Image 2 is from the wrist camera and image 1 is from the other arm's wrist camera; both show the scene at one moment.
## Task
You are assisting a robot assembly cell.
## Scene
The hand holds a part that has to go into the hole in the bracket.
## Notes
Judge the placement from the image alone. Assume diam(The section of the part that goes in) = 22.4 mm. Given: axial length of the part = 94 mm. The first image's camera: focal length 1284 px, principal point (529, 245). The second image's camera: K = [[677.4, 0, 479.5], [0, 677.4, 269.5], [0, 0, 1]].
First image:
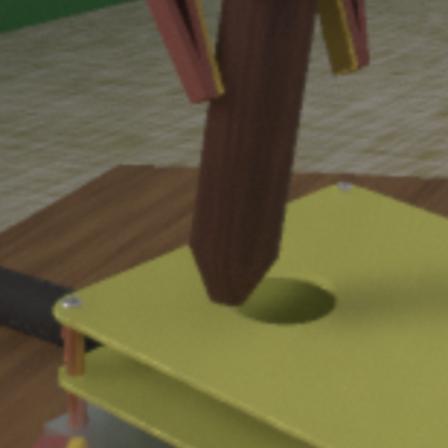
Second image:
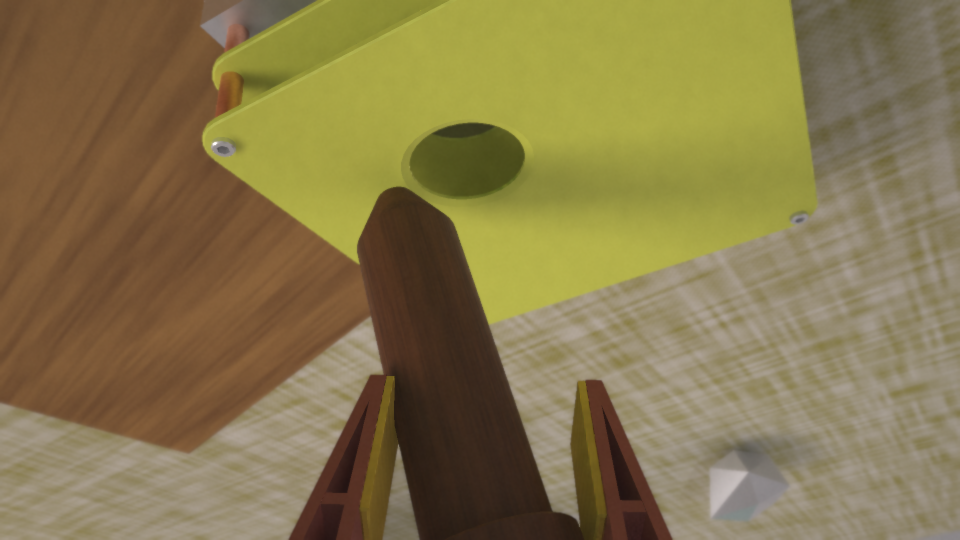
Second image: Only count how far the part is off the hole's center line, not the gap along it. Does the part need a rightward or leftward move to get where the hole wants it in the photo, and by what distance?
Rightward, 17.4 mm

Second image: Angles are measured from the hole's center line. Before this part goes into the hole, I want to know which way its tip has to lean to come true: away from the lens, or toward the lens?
Toward the lens

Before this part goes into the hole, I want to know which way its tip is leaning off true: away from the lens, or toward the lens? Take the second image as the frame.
Away from the lens

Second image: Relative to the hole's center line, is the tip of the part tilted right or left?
Left

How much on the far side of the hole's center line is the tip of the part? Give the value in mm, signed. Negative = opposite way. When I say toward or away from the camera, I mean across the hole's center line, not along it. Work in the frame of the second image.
5.0
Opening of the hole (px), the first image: (285, 297)
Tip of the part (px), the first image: (227, 300)
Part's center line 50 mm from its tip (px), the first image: (254, 109)
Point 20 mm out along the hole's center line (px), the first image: (286, 229)
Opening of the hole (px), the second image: (467, 166)
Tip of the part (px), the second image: (395, 200)
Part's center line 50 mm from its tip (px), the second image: (446, 384)
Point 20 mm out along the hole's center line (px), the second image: (476, 237)
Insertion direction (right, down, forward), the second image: [-0.10, -0.85, 0.52]
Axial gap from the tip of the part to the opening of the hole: 4.6 mm
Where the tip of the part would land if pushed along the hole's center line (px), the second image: (394, 185)
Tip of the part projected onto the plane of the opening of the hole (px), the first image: (226, 315)

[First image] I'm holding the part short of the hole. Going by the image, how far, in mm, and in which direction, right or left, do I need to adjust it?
14.8 mm, right

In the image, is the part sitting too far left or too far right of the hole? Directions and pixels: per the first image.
Left
